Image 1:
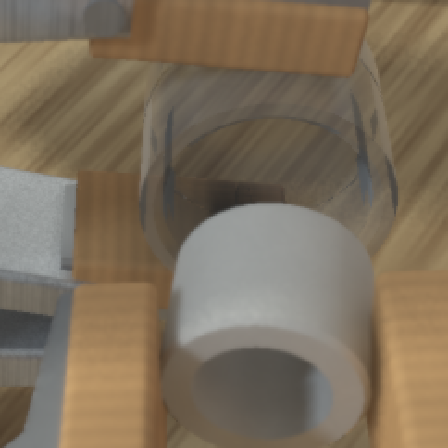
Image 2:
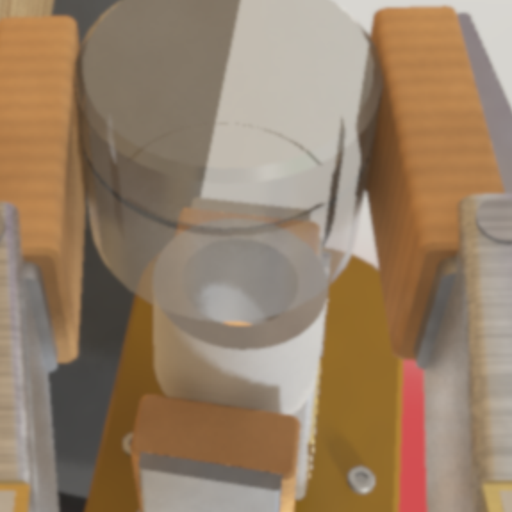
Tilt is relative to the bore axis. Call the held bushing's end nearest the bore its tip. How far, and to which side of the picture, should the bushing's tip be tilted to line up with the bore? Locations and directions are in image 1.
6.7° to the left
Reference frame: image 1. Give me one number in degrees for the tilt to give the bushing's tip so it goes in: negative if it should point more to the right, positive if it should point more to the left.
+6.7°
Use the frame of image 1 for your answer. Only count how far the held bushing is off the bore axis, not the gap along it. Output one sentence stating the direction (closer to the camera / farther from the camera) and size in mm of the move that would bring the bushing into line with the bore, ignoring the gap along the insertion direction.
Move it 2.2 mm farther from the camera.
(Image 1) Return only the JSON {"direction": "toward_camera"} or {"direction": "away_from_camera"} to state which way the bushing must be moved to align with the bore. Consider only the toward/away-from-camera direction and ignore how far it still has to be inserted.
{"direction": "away_from_camera"}
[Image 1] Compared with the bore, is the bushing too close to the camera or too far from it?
Too close
